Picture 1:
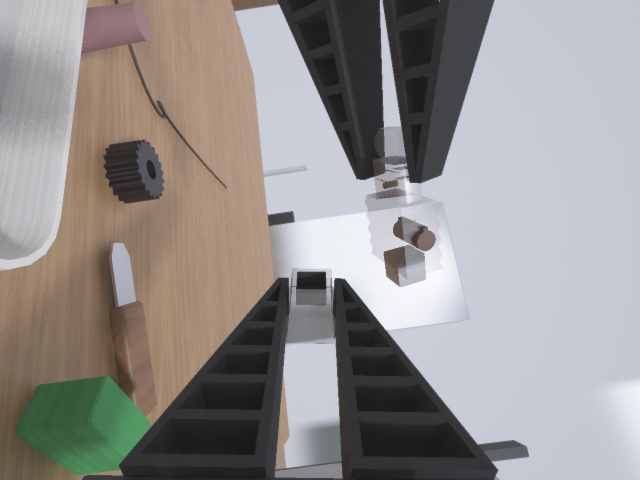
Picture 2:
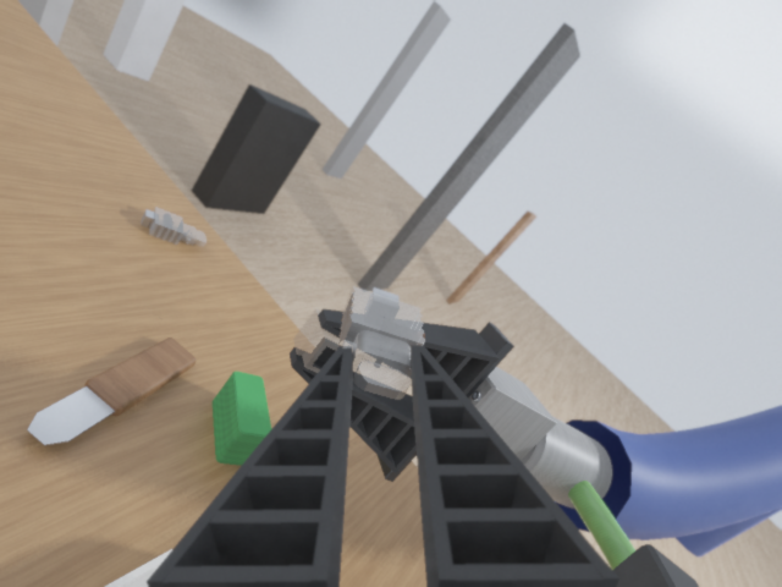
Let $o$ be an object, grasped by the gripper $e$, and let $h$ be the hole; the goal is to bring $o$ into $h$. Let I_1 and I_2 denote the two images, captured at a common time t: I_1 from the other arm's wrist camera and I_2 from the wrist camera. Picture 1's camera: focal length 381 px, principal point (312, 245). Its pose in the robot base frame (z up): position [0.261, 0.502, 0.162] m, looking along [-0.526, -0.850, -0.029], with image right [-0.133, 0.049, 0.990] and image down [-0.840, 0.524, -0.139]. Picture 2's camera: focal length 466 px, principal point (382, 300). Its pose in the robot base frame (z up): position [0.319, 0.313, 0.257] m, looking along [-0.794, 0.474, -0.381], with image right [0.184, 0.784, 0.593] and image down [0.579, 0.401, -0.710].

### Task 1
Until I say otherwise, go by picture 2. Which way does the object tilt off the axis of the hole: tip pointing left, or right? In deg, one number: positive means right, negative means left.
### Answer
15

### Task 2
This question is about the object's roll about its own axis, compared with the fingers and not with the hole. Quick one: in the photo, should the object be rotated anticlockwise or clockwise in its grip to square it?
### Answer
It should be rotated anticlockwise in its grip.

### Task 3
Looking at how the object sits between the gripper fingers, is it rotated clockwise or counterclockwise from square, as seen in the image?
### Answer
Clockwise

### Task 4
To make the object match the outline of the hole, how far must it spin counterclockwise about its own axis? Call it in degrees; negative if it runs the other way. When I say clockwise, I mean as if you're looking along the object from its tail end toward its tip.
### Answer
-18

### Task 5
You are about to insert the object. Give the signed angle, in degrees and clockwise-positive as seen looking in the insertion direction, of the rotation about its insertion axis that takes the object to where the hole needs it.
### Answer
+18°

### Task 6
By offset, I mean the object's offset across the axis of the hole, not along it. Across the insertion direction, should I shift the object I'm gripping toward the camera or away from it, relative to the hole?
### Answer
I should shift it away from the camera.

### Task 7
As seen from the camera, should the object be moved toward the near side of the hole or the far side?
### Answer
far
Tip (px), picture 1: (405, 278)
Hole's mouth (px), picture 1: (311, 280)
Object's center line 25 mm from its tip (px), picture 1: (399, 209)
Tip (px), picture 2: (381, 301)
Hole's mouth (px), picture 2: (329, 361)
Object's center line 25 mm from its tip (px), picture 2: (381, 339)
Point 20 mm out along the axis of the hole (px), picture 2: (339, 392)
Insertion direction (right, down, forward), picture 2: [-0.27, -0.47, 0.84]
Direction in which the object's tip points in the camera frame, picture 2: [0.00, -0.50, 0.86]
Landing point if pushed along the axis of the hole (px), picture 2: (380, 299)
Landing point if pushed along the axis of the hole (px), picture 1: (405, 282)
